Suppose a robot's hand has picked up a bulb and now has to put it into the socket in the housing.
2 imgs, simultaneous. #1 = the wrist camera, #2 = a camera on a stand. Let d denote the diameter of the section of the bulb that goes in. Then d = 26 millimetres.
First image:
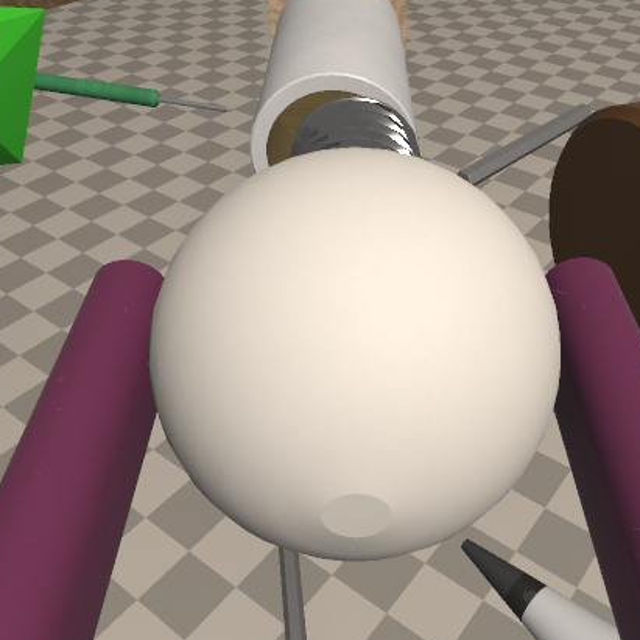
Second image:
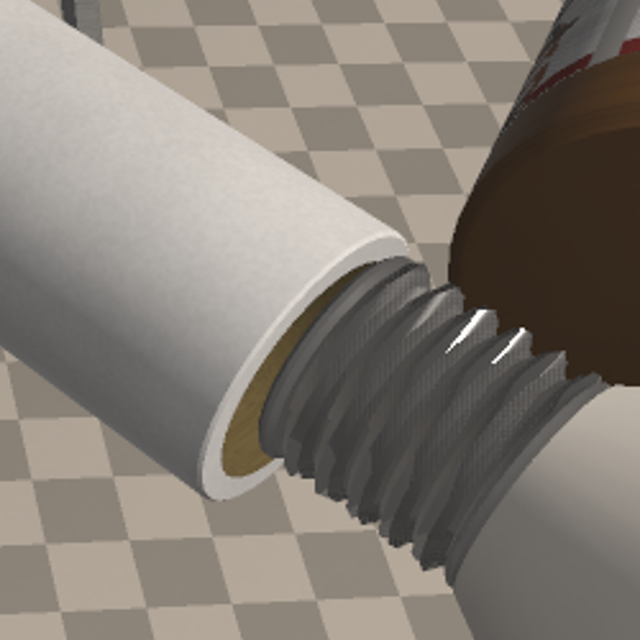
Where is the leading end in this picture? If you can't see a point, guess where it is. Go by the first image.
(354, 153)
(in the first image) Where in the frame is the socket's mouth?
(334, 154)
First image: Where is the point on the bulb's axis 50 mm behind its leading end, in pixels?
(355, 311)
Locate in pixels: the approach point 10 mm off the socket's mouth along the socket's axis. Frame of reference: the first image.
(333, 178)
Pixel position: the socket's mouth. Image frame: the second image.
(306, 372)
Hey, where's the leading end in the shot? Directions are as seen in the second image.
(331, 354)
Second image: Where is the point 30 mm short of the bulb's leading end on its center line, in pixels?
(572, 517)
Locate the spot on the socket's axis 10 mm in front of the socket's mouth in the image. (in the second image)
(383, 425)
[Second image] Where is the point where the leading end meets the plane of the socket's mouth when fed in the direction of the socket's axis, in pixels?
(330, 353)
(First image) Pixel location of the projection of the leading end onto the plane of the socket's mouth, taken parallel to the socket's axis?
(354, 153)
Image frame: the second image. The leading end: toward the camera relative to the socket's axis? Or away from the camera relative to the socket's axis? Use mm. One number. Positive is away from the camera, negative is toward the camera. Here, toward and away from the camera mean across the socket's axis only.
2.8
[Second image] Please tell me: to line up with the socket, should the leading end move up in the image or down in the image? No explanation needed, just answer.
Down
